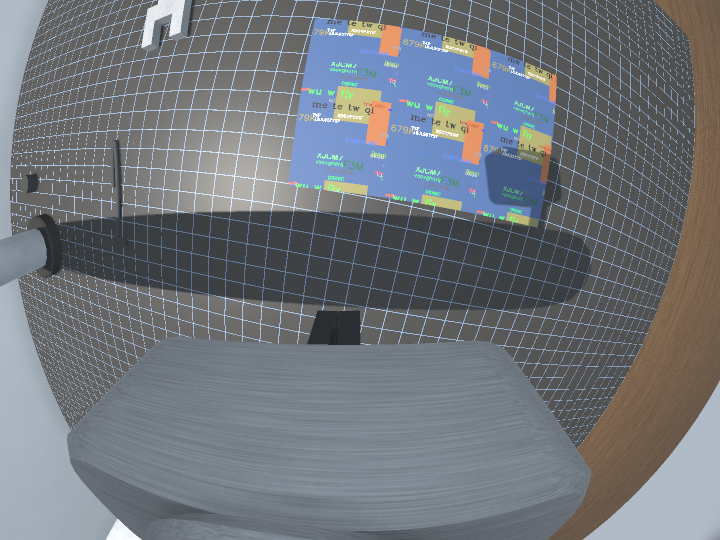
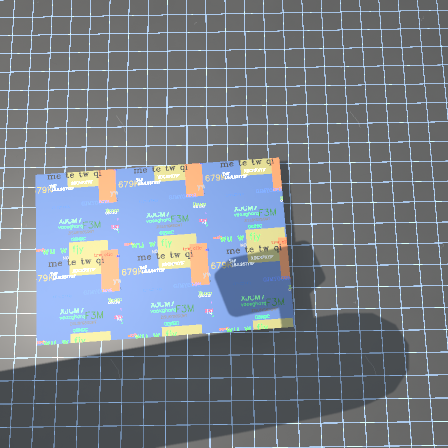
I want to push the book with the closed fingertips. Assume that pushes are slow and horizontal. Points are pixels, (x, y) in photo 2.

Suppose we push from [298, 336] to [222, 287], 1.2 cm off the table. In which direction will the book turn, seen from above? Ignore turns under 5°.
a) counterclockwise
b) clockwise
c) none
a
